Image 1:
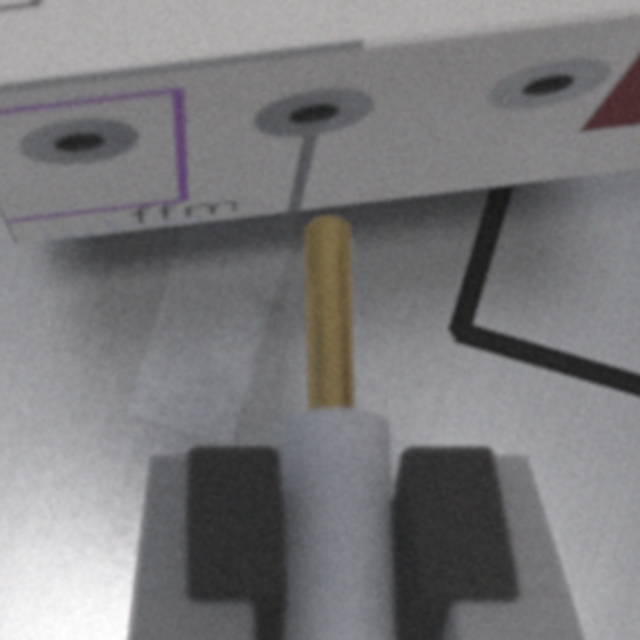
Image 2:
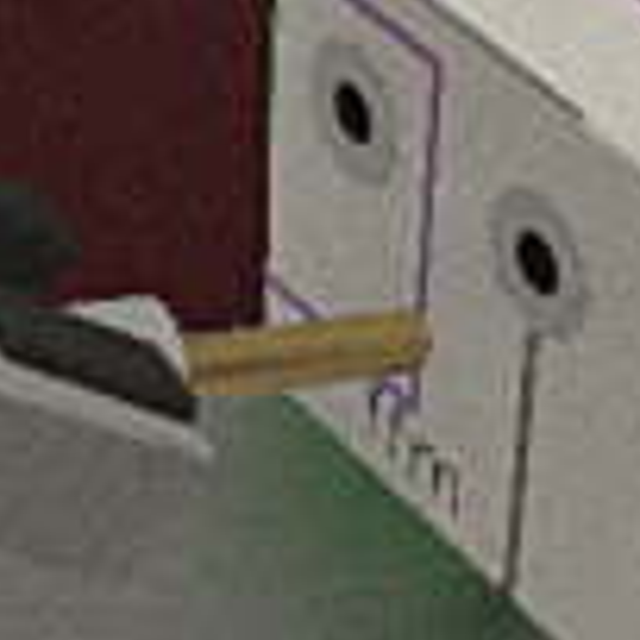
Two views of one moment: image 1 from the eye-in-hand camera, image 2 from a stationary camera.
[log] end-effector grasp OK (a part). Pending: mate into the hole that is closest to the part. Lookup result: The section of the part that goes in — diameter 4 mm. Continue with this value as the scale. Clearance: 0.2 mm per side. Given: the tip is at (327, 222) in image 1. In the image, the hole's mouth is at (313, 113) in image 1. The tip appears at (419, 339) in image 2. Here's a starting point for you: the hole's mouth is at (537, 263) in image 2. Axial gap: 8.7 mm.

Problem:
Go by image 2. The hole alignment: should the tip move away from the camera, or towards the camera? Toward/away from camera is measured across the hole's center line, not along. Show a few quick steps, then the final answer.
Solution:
Image 2: tip at (419, 339), hole at (537, 263)
Image 1: tip at (327, 222), hole at (313, 113)
Let g be the gap along the axis, d the offset away from image 2's camera, and s the offset downward in image 2
s ≈ 1.9 mm
In image 2 it looks 8.1 mm out along the axis: 0.86 g + 0.51 d = 8.1
In image 1 it looks 0.0 mm across the axis (right is positive): -0.82 d + 0.57 s = 0.0
Solving: g = 8.6 mm, d = 1.3 mm
Answer: towards
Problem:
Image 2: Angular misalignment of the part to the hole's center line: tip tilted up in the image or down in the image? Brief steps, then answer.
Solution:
Tip at (419, 339)
10 mm back along its center line: (273, 359)
If it were straight, that would be at (280, 390)
The difference has a component of 31.8 px up in the image
At about 16.63 px/mm, that's 31.8 / 16.63 = 1.9 mm
Its tail end leans asin(1.9 / 10) = 11° that way, so its tip points down in the image
Answer: down
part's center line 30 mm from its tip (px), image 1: (334, 567)
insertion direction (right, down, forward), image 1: [-0.12, -0.99, 0.03]
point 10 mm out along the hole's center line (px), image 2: (400, 313)
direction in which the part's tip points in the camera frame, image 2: [0.94, -0.13, 0.30]
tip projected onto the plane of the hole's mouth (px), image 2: (537, 296)
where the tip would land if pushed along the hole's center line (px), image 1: (315, 123)
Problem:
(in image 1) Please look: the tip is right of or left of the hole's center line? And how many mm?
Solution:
0.0 mm
